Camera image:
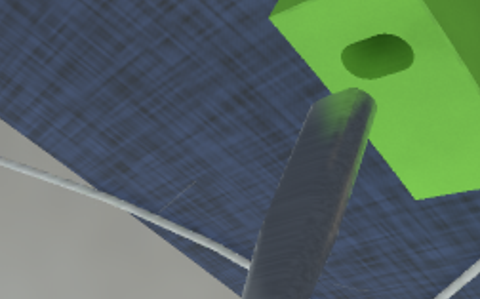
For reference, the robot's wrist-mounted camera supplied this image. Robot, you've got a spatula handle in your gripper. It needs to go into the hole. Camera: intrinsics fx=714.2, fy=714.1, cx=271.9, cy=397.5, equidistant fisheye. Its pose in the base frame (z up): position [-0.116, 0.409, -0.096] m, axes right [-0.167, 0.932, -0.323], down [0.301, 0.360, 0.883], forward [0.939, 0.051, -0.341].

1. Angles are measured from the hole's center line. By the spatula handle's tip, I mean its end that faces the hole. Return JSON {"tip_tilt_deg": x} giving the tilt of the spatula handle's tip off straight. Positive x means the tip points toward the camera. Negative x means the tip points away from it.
{"tip_tilt_deg": -6}

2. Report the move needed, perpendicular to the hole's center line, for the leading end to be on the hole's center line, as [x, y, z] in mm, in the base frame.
[-0.8, 2.8, 0.0]

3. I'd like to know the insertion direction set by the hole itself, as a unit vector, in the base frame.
[0.00, 0.00, -1.00]

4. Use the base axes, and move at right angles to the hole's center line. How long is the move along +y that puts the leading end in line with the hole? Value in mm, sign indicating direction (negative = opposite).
+2.8

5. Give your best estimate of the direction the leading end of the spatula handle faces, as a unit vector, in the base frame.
[0.11, -0.02, -0.99]

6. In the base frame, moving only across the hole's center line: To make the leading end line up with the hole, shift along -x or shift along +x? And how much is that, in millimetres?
-x, 0.8 mm

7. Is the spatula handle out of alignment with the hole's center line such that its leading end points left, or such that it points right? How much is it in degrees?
left, 1 degree

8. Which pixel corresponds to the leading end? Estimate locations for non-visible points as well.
(346, 99)

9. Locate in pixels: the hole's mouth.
(376, 57)

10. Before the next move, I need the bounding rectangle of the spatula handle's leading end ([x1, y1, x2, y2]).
[326, 87, 367, 111]

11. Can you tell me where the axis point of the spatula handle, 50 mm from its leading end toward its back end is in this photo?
(285, 266)

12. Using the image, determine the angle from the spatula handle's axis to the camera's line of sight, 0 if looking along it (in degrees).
39 degrees

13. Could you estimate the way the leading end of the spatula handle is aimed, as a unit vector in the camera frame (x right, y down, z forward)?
[0.28, -0.85, 0.44]

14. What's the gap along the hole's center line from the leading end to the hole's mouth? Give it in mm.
16.5 mm

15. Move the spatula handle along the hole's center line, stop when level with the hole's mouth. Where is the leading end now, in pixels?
(365, 55)

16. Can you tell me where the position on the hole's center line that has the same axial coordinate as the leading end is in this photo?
(359, 102)
